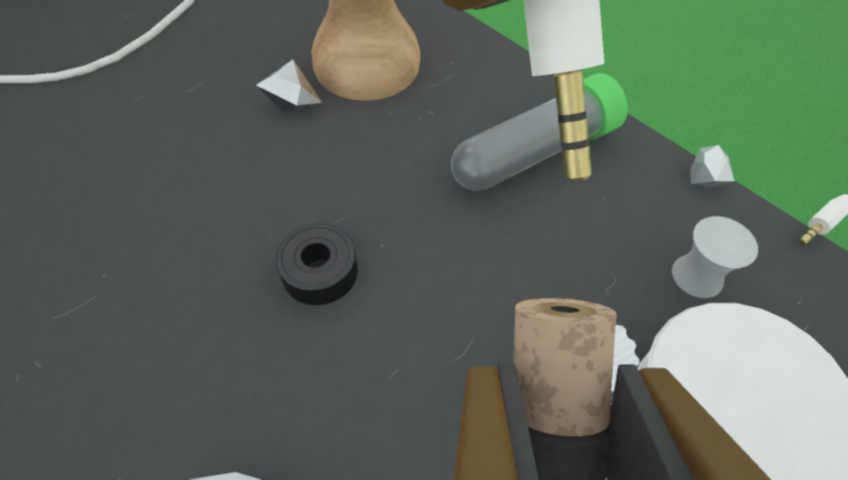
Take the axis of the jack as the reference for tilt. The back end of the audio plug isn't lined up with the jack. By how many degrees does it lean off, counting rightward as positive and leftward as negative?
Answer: -8°
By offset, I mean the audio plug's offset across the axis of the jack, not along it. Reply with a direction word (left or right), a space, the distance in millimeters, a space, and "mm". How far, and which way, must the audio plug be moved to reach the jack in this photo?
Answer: left 1 mm
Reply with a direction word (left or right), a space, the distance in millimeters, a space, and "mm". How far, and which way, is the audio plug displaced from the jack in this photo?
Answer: right 1 mm
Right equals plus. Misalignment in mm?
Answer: 1 mm
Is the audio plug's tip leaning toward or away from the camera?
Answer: It's leaning away from the camera.
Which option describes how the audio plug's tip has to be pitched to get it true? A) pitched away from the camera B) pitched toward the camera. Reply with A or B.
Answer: B
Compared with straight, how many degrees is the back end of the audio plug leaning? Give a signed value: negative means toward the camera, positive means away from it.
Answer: -13°
